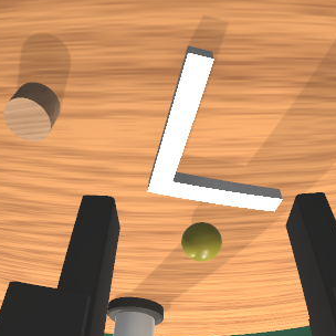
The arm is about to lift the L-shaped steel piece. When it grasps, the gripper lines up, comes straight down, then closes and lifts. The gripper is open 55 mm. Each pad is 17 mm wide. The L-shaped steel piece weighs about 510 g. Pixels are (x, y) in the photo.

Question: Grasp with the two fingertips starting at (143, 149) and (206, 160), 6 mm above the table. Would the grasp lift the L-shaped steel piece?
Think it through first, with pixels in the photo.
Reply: Way in: clear.
The fingers overlap it by 8 mm from their tips.
Width at the pads: 18 mm
Once gripped, the pads press on it head-on.
Weight: about 510 g
Center of mass: (200, 160), 28 mm horizontally from the middle of where it's gripped
The pads can hold that.
Answer: Yes.
